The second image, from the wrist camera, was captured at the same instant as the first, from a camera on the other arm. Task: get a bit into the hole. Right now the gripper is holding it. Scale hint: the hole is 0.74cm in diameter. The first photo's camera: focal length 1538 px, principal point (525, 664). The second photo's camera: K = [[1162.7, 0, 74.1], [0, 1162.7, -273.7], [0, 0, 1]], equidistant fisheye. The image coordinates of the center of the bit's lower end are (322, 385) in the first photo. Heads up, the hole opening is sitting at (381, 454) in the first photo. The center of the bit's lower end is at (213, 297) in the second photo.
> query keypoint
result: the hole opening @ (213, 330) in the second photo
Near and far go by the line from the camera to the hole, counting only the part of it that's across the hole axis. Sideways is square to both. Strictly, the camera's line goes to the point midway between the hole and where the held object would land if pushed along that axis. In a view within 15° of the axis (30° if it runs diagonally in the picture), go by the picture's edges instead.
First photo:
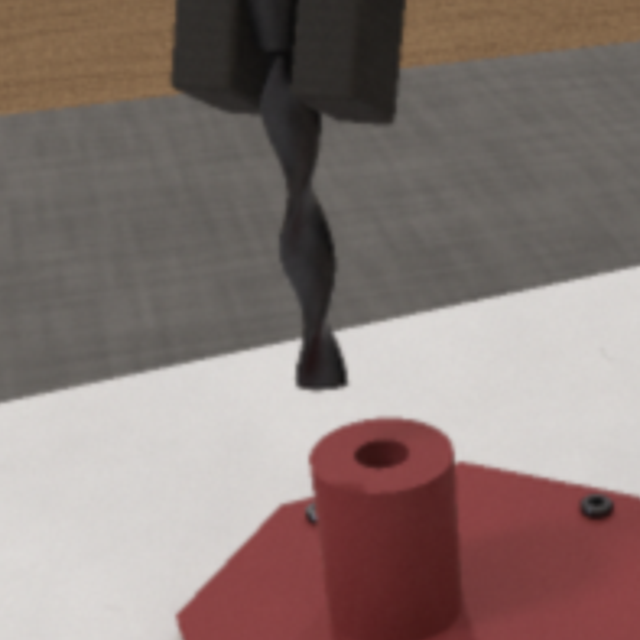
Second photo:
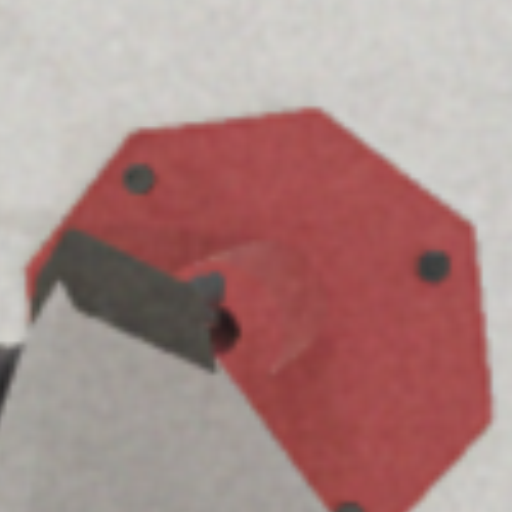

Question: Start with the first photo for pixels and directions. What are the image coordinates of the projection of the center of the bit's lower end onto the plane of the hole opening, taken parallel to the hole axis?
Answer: (329, 450)

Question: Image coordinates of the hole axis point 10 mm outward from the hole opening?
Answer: (375, 386)

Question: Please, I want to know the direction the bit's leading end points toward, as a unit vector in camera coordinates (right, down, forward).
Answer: [0.02, 0.78, 0.63]

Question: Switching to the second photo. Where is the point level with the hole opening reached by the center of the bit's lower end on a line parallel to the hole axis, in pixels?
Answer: (236, 285)

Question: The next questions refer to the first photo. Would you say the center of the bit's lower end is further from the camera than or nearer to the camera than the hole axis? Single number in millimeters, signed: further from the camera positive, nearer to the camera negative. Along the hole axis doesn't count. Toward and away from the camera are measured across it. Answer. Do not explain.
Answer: 2.2

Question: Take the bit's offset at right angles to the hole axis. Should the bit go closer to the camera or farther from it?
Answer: Closer

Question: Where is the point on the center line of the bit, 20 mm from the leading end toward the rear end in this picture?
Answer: (305, 237)

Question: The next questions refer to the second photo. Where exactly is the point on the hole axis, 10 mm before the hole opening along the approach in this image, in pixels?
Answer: (187, 344)

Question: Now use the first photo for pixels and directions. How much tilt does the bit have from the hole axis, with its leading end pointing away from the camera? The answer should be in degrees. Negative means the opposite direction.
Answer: 0

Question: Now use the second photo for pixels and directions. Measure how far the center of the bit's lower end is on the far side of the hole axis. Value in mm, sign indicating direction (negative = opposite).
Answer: -5.9

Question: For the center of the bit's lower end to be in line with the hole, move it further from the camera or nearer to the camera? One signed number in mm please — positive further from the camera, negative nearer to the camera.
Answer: 5.9
